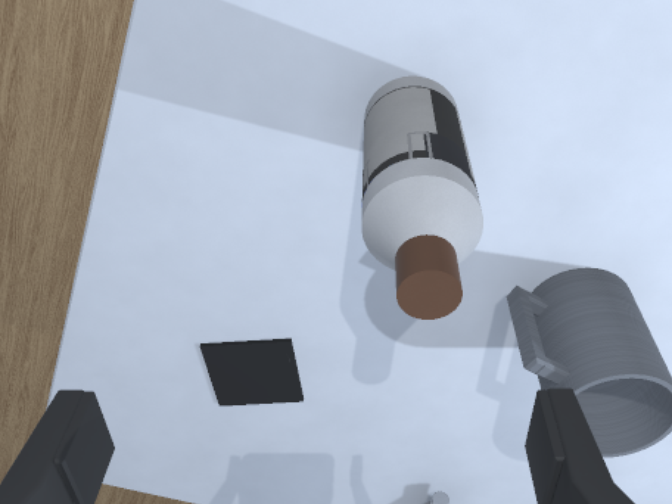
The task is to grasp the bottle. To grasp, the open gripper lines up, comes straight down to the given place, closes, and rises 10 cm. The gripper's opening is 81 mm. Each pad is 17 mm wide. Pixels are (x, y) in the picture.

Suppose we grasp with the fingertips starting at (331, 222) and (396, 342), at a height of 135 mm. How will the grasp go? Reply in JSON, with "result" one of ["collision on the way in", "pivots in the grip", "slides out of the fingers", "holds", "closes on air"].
{"result": "closes on air"}
